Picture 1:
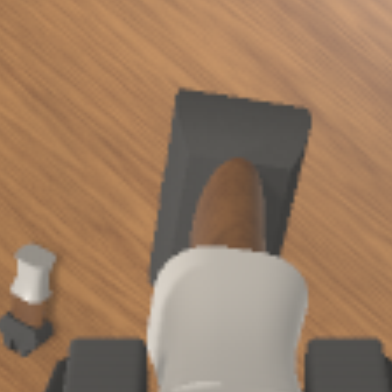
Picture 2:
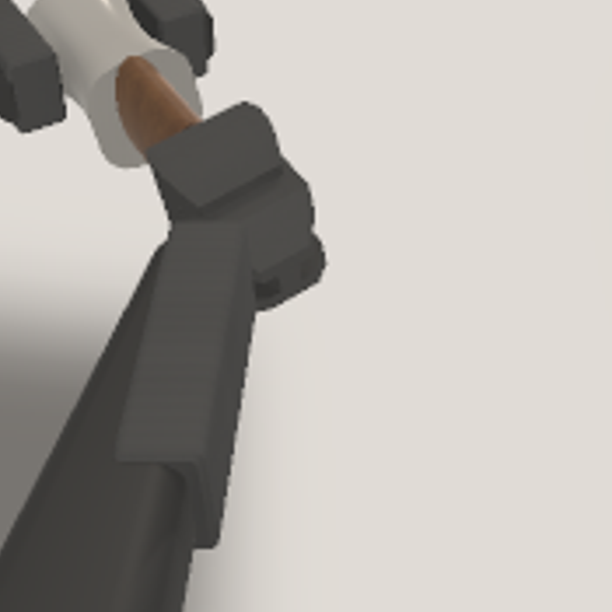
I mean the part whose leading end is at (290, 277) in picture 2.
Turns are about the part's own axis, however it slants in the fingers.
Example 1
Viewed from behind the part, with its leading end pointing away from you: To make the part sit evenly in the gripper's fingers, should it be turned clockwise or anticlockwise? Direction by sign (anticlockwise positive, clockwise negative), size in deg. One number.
9.8

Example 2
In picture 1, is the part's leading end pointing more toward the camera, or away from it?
away

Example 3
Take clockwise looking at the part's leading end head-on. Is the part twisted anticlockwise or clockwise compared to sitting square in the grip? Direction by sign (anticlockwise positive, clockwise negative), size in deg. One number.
9.8
